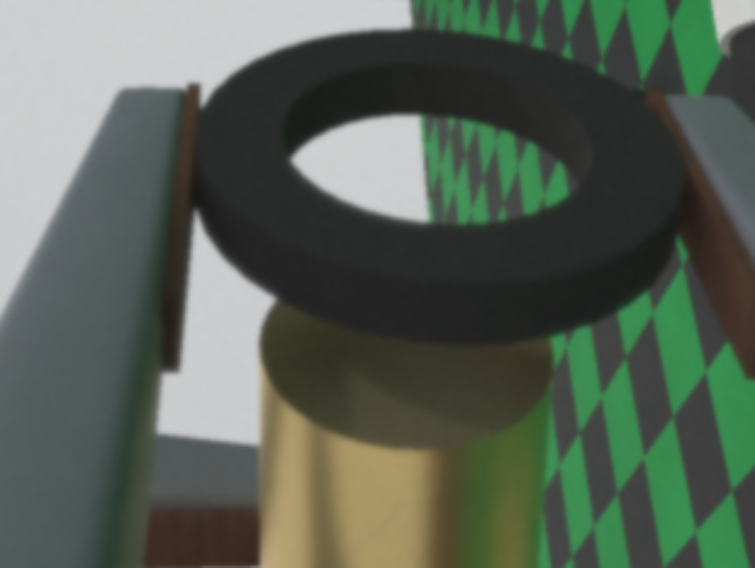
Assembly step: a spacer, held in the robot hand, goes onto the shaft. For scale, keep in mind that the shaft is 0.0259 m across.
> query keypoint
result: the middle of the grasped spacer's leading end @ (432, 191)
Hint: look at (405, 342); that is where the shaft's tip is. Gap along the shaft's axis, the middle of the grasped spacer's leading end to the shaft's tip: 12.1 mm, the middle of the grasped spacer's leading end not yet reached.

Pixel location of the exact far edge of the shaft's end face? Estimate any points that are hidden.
(409, 255)
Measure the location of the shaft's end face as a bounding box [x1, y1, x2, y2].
[259, 255, 553, 449]
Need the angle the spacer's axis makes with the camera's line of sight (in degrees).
58
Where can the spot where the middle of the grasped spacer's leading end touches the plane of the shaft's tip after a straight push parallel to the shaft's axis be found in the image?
(427, 305)
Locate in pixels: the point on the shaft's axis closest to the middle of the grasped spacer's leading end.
(409, 225)
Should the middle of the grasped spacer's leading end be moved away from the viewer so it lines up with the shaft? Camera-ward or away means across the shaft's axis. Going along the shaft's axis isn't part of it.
no
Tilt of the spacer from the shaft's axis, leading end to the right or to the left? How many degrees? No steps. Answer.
1 degree left
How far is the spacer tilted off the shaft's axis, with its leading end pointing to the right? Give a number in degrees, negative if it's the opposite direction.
-1
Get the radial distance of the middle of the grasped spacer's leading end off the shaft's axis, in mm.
6
